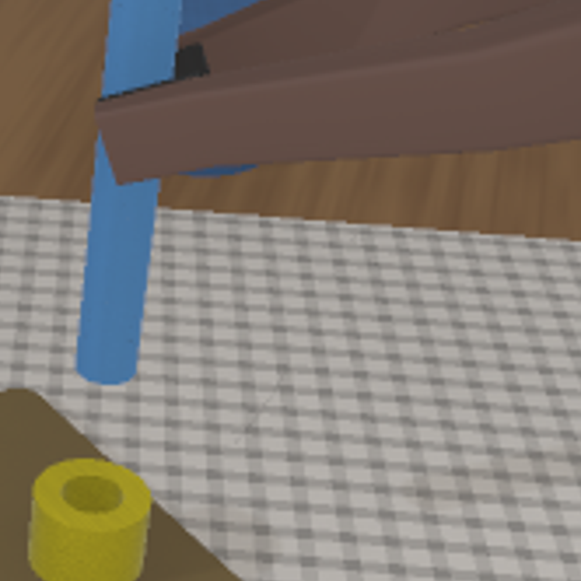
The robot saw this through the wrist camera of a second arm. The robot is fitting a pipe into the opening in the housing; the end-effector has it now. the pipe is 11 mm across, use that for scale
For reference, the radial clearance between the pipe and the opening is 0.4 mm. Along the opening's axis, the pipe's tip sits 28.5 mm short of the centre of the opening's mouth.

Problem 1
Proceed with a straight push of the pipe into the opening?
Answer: Yes. It's lined up and straight, so guide it straight in.

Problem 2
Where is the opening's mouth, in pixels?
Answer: x=92, y=494

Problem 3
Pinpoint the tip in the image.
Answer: x=105, y=367

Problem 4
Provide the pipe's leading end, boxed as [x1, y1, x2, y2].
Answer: [74, 351, 136, 385]

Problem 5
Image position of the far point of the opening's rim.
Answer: x=94, y=475

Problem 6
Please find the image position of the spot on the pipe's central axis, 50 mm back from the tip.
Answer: x=134, y=112

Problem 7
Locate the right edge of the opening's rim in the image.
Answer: x=123, y=497

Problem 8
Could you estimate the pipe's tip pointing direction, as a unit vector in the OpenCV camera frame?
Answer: [-0.03, 0.82, 0.57]

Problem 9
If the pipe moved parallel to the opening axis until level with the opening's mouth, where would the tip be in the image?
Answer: x=91, y=493

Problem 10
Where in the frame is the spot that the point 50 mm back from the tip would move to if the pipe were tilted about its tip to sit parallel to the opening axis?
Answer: x=134, y=112
